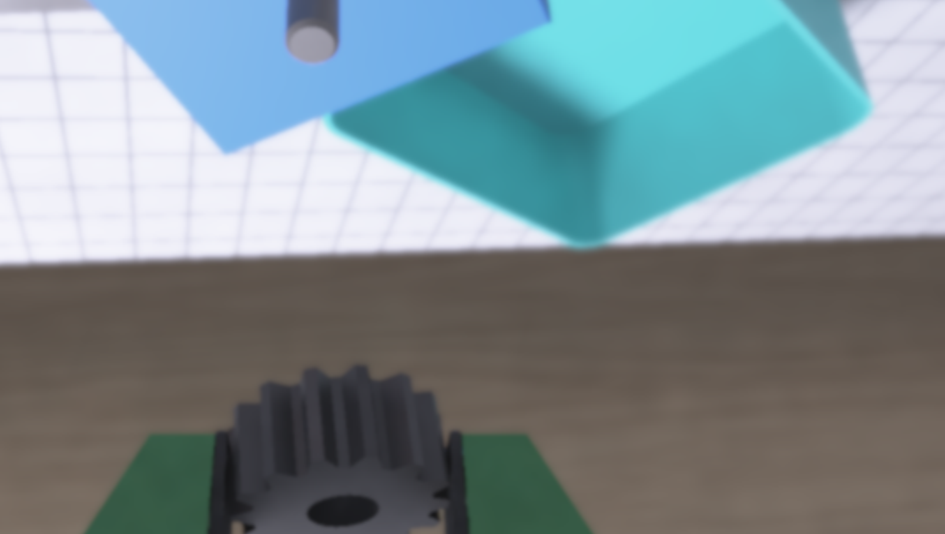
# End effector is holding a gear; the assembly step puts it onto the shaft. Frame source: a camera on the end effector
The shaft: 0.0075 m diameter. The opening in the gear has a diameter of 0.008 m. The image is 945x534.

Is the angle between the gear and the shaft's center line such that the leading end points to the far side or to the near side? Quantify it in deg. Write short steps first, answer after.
If it were straight, the gear would be seen about 61° from end-on
It's seen about 59° from end-on
Its back end leans 61 - 59 = 2° to the near side, so its leading end points to the far side
=> far side, 2 degrees

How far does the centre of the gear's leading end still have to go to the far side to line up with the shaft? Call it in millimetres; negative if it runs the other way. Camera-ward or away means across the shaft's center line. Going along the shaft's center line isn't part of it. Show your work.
Leading end at (334, 424), shaft at (312, 45)
Gap along the axis ≈ 54.6 mm
Pushed straight on, it lands at (335, 89)
Its miss has a component of 43.5 px to the far side
Scale that way ≈ 5.78 px/mm
Offset = 43.5 / 5.78 = 7.5 mm
=> -7.5

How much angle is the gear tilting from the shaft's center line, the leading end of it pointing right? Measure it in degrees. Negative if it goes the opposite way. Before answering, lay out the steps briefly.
Leading end at (334, 424)
10 mm back along its center line: (342, 503)
If it were straight, that would be at (334, 504)
The difference has a component of 7.7 px right
At about 9.18 px/mm, that's 7.7 / 9.18 = 0.8 mm
Its back end leans asin(0.8 / 10) = 5° that way, so its leading end points left
=> -5
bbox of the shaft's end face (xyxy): [290, 27, 334, 63]
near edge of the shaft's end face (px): (312, 27)
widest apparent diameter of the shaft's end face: 44 px
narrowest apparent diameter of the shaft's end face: 36 px
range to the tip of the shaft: 14.3 cm
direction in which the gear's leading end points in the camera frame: [-0.08, -0.85, 0.52]
